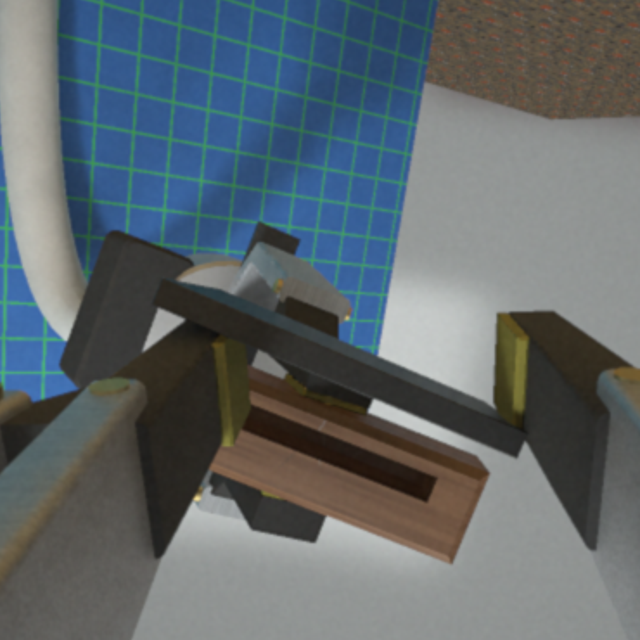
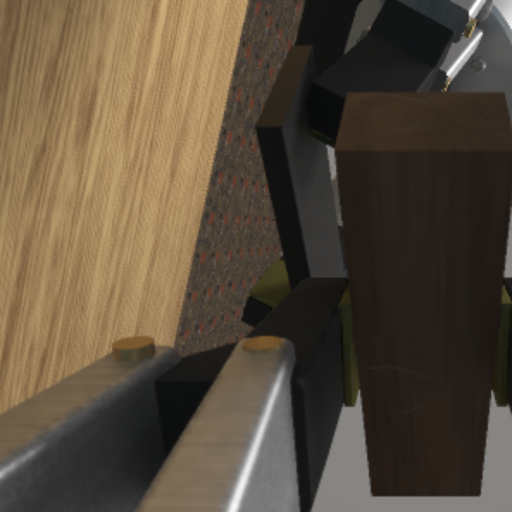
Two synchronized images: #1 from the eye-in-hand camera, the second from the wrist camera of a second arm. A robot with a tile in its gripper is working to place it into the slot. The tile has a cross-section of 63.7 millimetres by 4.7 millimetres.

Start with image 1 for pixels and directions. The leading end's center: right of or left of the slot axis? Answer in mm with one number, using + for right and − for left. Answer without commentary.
11
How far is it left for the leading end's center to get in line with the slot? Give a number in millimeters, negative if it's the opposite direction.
11
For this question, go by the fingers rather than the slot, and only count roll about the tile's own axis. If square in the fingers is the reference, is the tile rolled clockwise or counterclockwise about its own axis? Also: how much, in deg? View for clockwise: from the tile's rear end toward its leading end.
Clockwise, 24°
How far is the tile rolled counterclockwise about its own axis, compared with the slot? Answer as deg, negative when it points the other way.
-1
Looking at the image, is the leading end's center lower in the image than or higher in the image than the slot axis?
Higher
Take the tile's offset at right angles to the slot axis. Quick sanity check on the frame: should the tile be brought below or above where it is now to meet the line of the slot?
Below
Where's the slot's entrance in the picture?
[301, 438]
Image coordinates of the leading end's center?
[348, 355]
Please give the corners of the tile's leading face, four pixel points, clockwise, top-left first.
[220, 288], [484, 401], [476, 420], [212, 308]
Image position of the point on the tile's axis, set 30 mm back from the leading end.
[343, 365]
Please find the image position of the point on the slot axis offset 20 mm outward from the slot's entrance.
[290, 457]
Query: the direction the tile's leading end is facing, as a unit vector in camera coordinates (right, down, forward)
[0.01, -0.06, 1.00]
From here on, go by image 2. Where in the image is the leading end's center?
[298, 276]
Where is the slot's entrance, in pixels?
[407, 276]
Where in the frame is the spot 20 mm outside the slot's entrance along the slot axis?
[409, 219]
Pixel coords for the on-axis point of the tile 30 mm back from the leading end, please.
[317, 198]
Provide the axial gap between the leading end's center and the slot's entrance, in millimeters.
4 mm
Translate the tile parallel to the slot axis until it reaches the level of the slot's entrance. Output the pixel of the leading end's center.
[295, 289]
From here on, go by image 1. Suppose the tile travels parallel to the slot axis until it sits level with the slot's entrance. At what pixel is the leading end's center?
[349, 353]
